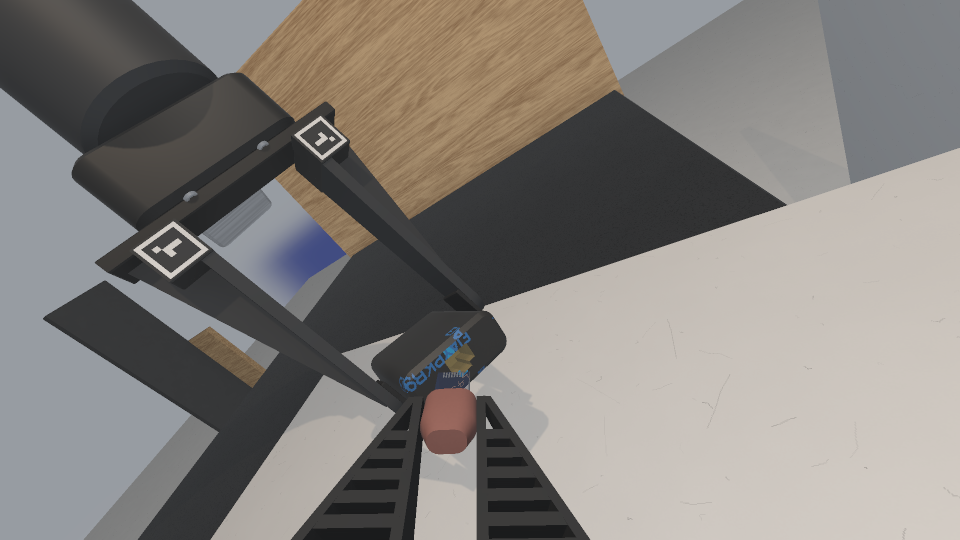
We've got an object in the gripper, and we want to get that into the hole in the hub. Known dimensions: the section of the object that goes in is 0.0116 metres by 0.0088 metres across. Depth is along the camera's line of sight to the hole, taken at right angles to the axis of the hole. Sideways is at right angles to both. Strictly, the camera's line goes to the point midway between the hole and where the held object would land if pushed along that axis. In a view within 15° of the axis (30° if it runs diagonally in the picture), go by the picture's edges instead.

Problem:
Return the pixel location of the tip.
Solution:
[454, 379]
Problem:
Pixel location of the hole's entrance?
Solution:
[460, 358]
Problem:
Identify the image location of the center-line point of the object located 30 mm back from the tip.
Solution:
[447, 432]
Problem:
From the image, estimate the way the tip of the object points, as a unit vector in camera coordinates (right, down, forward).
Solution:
[0.00, -0.24, 0.97]
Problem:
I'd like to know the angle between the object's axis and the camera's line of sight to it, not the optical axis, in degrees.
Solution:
30°
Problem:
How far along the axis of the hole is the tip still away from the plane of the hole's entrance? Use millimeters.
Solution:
11 mm
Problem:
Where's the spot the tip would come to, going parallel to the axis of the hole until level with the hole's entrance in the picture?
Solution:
[442, 375]
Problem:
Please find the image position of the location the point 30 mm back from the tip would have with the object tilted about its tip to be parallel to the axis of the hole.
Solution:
[494, 395]
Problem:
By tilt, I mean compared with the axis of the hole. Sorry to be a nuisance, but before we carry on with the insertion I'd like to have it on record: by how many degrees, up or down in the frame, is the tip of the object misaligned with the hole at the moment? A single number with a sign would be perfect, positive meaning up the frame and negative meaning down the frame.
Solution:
+28°
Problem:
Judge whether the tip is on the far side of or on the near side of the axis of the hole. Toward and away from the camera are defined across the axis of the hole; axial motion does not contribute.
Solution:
near side
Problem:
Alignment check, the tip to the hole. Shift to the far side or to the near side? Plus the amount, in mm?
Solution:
far side, 5 mm
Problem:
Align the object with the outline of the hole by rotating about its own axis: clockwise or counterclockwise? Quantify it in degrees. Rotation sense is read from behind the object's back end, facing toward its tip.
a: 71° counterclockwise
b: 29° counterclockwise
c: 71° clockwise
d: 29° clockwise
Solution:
b
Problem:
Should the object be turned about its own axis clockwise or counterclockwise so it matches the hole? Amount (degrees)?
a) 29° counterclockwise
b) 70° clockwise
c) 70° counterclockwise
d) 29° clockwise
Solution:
a
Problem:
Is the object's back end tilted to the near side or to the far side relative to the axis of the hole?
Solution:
near side
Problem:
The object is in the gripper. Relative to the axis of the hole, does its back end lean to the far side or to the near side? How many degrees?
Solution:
near side, 20°
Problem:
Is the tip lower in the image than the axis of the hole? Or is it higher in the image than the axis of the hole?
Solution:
lower
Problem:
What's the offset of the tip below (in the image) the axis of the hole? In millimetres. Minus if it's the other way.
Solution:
8
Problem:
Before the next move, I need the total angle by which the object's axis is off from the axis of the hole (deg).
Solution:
34°
